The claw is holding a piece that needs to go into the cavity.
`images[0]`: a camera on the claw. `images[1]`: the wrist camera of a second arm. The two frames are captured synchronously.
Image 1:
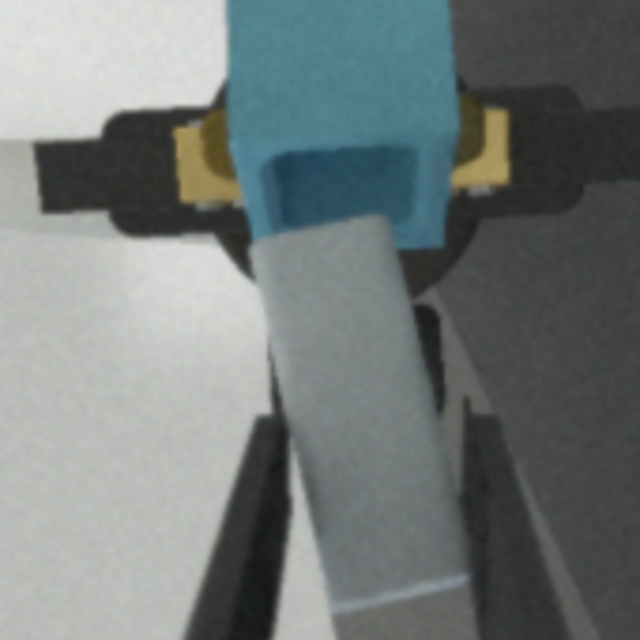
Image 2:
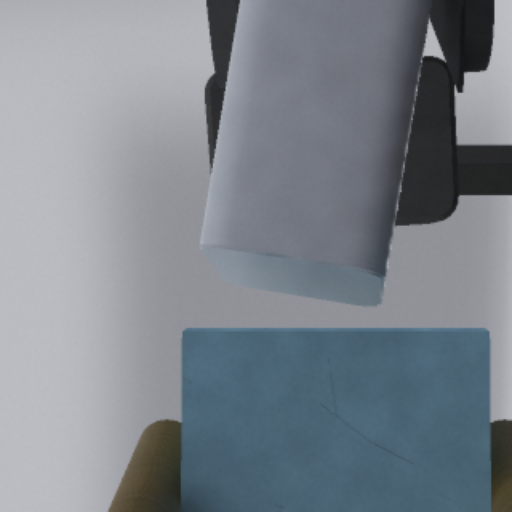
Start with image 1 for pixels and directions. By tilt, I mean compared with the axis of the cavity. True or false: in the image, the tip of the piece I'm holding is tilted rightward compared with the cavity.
False
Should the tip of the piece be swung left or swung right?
It should be swung right.
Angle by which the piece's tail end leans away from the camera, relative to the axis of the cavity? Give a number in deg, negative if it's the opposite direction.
3
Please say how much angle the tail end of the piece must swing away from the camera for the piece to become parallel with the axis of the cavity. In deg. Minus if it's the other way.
-3
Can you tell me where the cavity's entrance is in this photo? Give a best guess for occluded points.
x=348, y=200
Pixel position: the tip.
x=321, y=259
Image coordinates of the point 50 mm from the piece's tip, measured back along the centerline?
x=397, y=584
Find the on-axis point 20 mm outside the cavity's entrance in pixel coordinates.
x=355, y=325
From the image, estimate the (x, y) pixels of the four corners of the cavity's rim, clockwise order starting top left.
x=269, y=159, x=421, y=150, x=414, y=236, x=285, y=243
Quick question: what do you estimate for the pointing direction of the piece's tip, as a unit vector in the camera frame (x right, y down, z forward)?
[-0.23, -0.96, 0.17]
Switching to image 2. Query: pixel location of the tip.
x=296, y=279
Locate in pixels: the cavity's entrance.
x=336, y=356
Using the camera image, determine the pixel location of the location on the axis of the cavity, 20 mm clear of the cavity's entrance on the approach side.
x=336, y=188
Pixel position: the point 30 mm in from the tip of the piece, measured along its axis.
x=339, y=24
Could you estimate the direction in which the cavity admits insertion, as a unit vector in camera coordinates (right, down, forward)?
[0.00, 1.00, -0.05]
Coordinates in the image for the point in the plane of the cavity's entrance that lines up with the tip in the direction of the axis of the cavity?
x=296, y=354
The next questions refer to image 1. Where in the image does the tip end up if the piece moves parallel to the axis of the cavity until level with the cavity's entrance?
x=318, y=206
